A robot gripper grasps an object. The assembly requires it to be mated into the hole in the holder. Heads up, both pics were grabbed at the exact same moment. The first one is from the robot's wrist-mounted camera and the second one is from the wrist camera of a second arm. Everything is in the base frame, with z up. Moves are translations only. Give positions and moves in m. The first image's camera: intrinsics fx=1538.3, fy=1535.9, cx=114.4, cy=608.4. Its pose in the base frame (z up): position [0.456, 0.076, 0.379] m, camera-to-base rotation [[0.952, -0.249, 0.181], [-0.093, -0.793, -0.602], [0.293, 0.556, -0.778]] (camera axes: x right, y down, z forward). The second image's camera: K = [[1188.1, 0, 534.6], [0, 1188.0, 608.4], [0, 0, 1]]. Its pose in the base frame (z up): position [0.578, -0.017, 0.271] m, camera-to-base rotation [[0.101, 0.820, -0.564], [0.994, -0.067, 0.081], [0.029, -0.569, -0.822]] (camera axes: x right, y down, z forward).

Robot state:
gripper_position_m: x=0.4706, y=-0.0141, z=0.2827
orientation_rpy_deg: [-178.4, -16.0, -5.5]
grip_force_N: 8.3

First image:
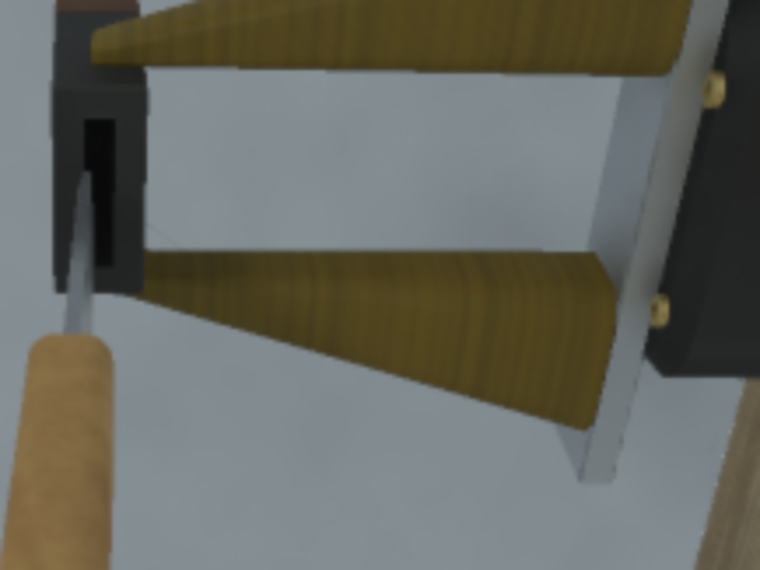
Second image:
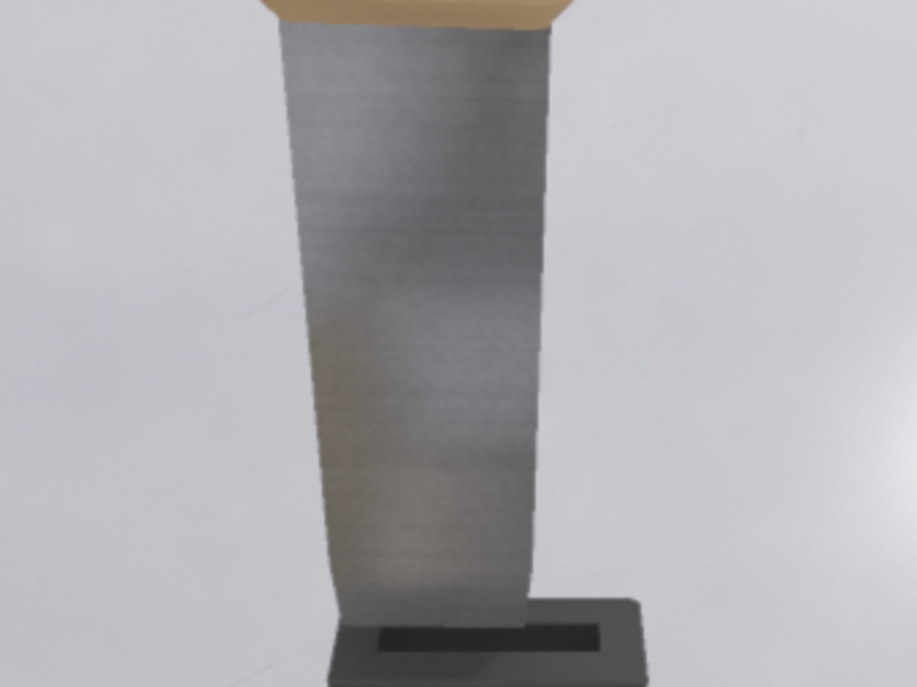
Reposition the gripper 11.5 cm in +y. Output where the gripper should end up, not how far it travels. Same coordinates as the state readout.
x=0.4706, y=0.1009, z=0.2827
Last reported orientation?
[-178.4, -16.0, -5.5]
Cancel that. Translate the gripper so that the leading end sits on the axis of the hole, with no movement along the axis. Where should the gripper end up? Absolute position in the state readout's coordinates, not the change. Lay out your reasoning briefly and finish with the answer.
Now at x=0.4706, y=-0.0141, z=0.2827
Move by x=0.0022, y=0.0057, z=0.0006
x: 0.4706 + 0.0022 = 0.4728
y: -0.0141 + 0.0057 = -0.0084
z: 0.2827 + 0.0006 = 0.2833
So: x=0.4728, y=-0.0084, z=0.2833
